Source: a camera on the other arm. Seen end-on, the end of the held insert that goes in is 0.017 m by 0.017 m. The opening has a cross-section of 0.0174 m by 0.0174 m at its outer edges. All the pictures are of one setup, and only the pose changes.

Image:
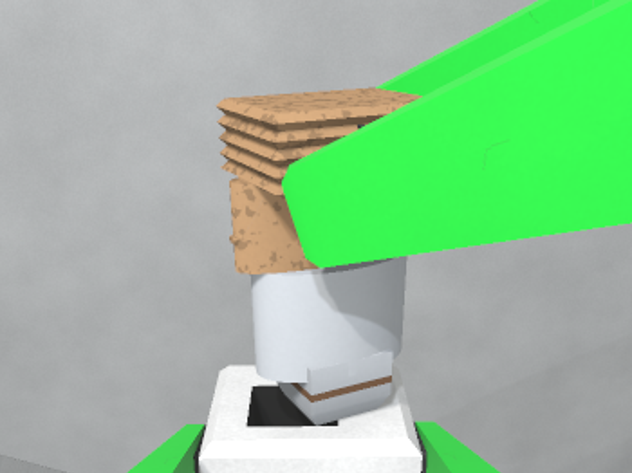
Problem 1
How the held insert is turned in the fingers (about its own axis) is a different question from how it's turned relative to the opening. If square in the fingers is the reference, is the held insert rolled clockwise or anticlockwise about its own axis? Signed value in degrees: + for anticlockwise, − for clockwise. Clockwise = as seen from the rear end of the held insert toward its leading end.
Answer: 26

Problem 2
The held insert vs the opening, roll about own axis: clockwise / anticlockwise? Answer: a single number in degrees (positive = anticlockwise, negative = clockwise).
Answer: 26

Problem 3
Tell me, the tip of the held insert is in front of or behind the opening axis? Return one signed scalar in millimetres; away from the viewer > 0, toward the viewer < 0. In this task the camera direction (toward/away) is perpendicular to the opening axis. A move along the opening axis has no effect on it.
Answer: 0

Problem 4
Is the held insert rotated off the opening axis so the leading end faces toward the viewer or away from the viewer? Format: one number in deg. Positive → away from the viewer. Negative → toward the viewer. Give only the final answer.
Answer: 1

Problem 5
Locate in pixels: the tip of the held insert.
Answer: (330, 402)

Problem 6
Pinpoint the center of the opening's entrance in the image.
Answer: (293, 404)

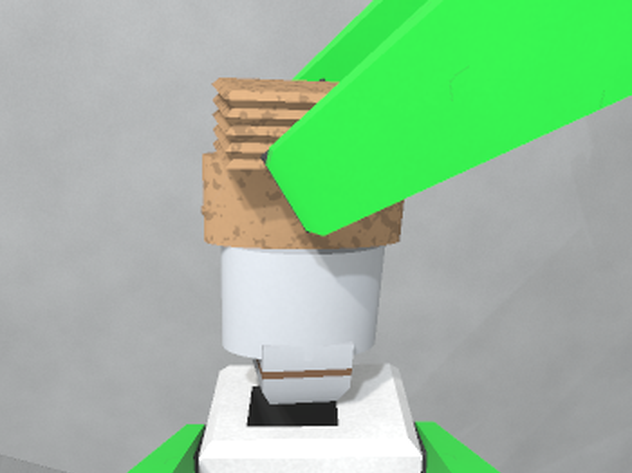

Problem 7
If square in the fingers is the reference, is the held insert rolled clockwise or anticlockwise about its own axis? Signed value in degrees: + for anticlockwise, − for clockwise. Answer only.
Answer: 0

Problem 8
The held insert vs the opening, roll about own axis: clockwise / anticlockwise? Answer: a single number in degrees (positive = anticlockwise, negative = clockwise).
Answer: 11

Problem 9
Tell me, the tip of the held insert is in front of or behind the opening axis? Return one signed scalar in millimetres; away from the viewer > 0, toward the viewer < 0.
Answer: 4

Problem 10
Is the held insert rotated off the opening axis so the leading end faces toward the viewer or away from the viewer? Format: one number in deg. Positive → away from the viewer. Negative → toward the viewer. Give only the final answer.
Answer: 1

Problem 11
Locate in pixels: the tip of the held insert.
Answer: (297, 387)

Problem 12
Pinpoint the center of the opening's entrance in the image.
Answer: (293, 404)

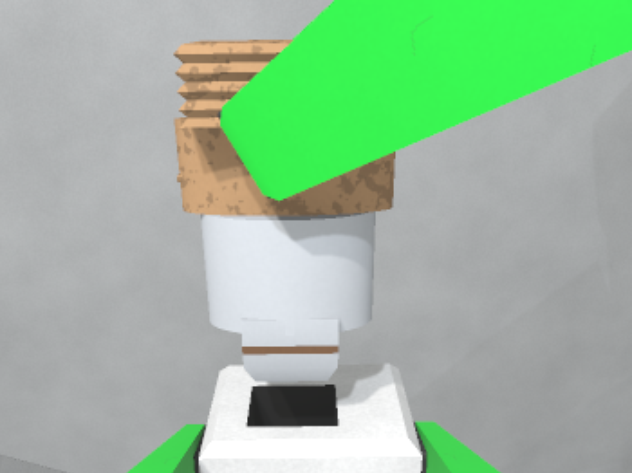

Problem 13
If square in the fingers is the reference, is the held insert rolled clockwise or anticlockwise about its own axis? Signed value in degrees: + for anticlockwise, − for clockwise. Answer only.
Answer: 0

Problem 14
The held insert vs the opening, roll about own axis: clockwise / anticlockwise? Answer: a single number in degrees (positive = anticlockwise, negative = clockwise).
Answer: 0

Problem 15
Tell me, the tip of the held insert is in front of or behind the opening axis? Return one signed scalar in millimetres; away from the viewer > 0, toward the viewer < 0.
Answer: 0

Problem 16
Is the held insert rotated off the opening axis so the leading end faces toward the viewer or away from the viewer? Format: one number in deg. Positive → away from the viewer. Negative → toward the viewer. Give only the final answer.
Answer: 0

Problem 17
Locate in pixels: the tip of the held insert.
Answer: (292, 366)

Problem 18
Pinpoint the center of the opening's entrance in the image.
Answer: (293, 404)
